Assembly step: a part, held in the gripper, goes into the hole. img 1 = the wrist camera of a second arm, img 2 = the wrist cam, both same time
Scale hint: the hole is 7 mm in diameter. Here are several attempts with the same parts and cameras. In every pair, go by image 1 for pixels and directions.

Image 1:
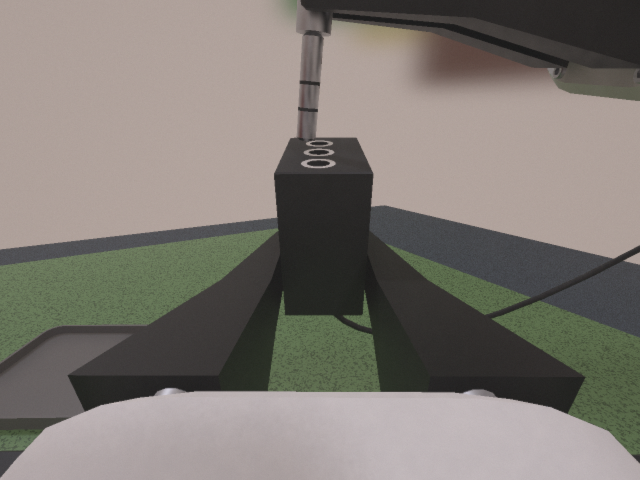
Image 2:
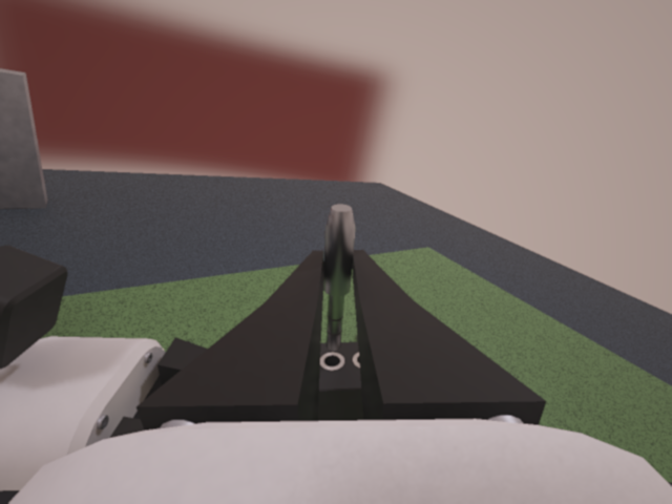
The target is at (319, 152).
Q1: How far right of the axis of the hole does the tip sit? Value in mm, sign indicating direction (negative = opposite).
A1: -4.3
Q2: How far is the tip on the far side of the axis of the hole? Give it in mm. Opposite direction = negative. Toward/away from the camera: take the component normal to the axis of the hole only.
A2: +0.8
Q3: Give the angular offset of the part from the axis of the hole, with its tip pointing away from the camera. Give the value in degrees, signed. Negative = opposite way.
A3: -3
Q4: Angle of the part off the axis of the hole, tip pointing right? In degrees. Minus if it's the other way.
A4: -6
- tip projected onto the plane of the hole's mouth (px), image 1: (306, 151)

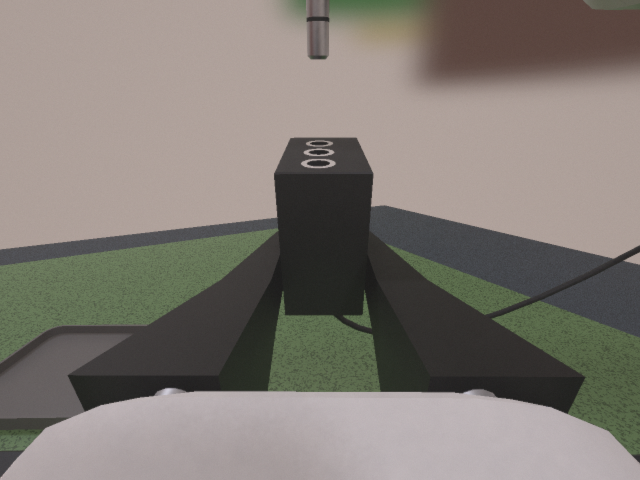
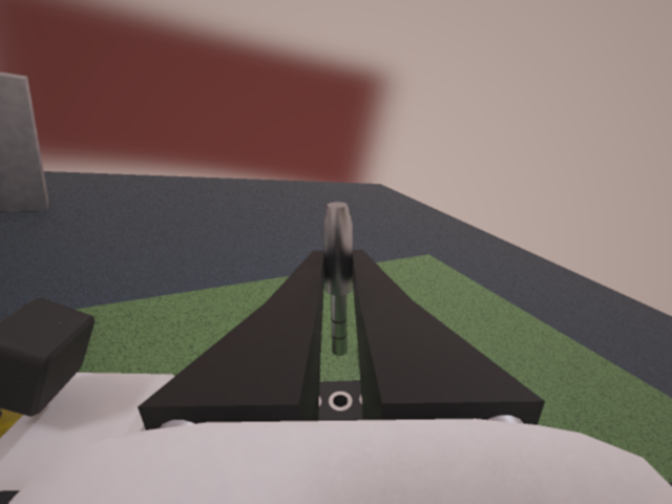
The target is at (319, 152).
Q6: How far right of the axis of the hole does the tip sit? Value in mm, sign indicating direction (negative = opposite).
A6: 0.0
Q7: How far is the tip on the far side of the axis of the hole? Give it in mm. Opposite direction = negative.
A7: 0.0
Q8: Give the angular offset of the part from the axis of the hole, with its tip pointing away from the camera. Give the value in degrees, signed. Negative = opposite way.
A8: 0
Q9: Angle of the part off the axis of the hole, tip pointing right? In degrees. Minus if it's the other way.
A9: 0
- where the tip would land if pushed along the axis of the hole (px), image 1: (319, 152)

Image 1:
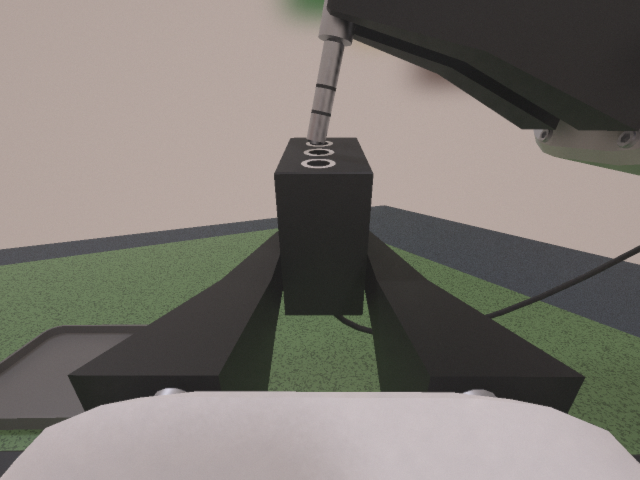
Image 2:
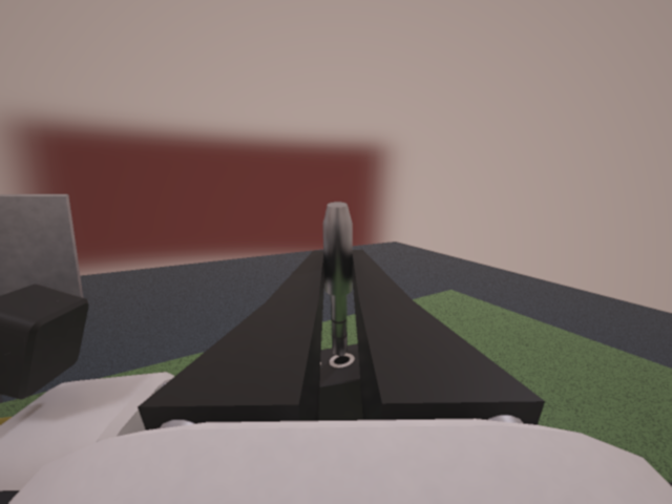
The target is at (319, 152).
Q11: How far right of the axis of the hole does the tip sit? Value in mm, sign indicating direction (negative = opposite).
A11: -1.2
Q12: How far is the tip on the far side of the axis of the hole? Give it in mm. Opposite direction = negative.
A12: -0.3
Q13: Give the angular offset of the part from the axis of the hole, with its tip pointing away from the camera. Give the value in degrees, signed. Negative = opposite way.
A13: -9
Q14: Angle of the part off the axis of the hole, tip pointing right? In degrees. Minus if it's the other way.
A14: -12
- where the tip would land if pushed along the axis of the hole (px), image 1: (315, 152)

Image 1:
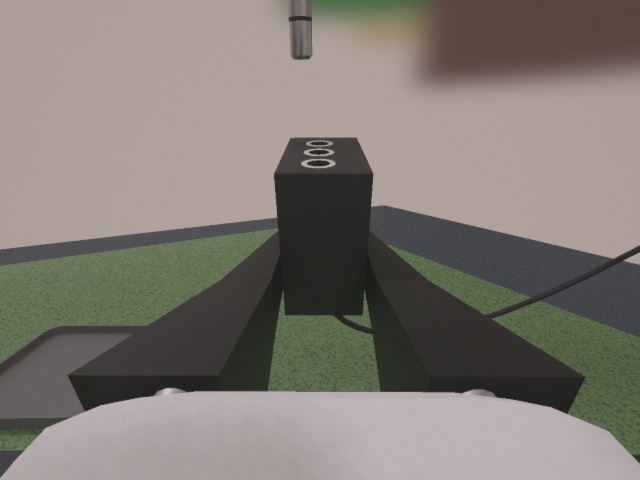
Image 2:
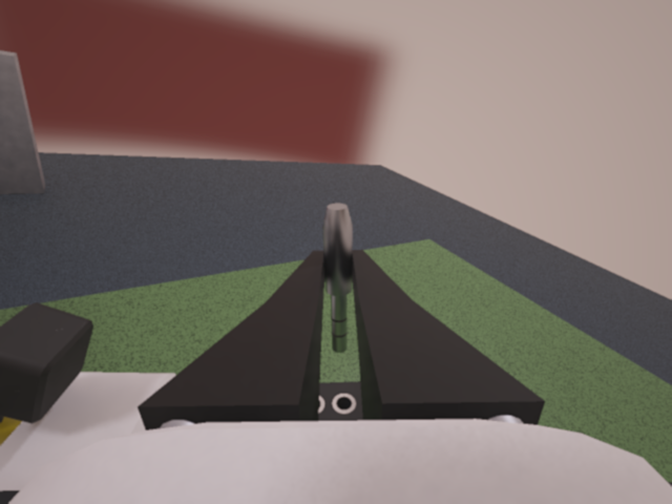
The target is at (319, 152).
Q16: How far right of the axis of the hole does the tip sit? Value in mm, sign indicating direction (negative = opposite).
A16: -4.9
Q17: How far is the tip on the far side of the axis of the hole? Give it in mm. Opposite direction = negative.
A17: -1.3
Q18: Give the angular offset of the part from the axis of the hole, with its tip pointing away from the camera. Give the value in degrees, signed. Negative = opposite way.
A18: 0
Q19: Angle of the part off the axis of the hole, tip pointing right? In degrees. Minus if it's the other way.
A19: 0
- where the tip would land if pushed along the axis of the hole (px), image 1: (304, 153)

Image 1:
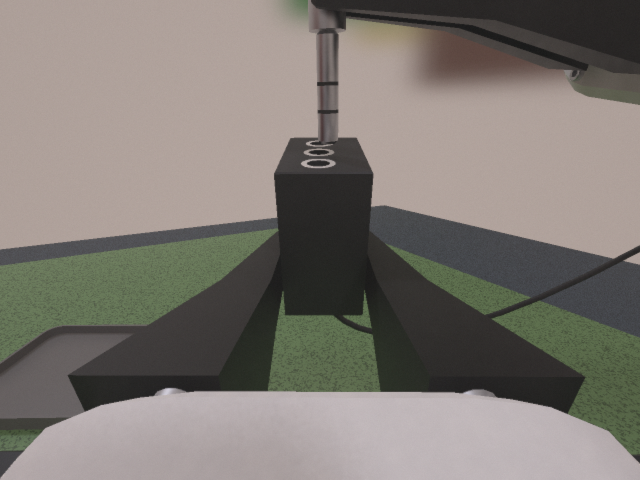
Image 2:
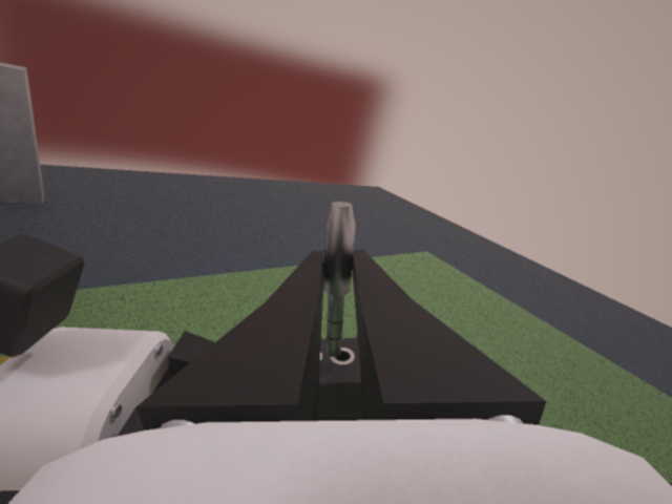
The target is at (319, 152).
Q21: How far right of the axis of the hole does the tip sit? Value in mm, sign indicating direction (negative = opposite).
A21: +3.0
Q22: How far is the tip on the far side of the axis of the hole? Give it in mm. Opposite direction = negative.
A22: -3.9
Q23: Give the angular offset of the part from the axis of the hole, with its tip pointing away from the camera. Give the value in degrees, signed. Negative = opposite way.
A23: -2
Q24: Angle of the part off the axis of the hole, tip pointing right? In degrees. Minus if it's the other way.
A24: +1
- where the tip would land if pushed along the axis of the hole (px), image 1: (328, 155)

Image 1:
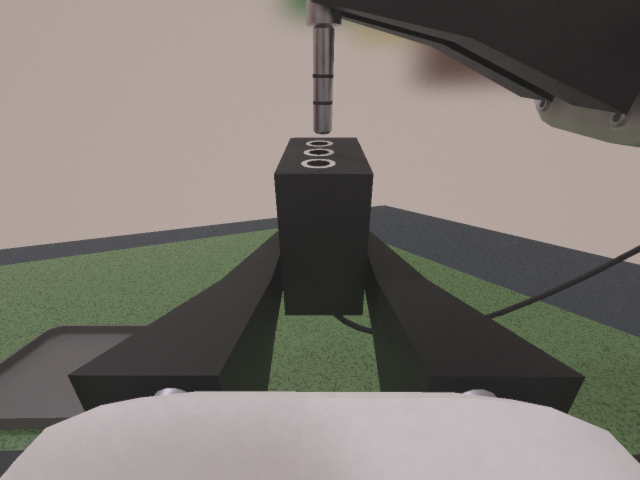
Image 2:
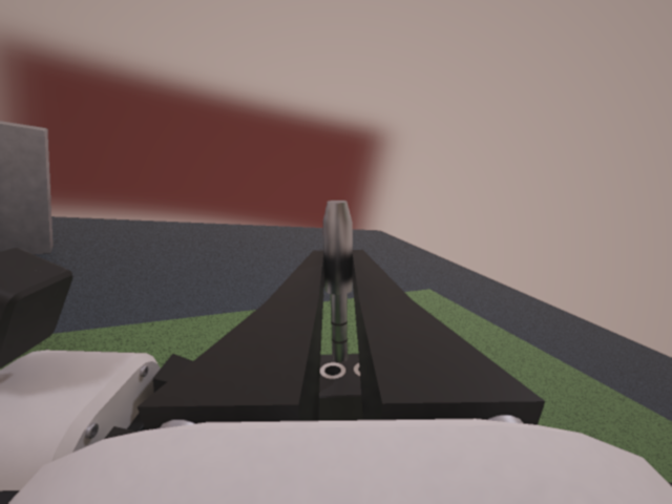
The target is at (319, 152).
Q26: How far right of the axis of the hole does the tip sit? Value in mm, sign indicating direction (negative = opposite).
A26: +1.2
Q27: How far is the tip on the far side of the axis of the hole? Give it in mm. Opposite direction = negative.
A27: +2.9
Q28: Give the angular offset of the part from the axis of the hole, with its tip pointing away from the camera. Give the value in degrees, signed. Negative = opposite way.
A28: 0
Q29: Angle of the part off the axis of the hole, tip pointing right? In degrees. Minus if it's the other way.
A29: -1
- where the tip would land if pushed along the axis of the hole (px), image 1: (322, 150)
